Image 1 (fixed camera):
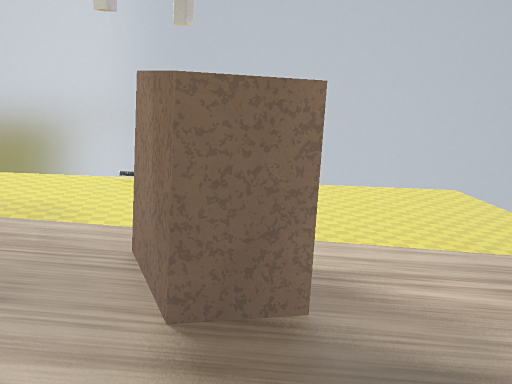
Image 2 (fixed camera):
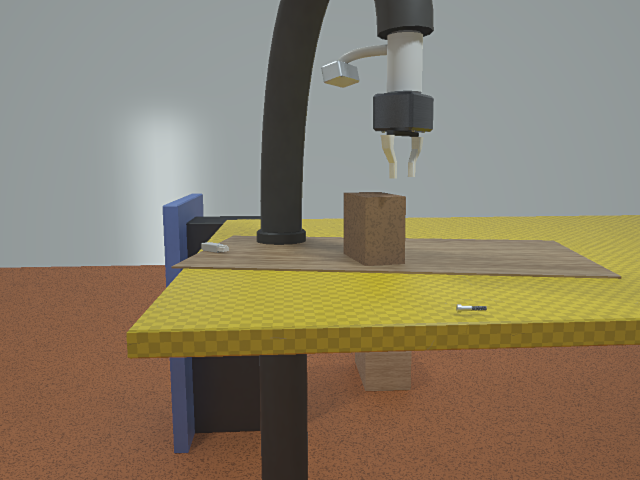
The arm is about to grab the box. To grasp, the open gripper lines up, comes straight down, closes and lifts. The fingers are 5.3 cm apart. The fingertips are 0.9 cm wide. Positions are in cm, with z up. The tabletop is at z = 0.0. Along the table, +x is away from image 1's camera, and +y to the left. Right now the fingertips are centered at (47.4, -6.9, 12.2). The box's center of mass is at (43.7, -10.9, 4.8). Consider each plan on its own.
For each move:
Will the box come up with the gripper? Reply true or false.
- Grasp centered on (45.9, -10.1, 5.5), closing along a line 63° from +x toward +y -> false
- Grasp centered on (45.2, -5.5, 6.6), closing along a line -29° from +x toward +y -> false
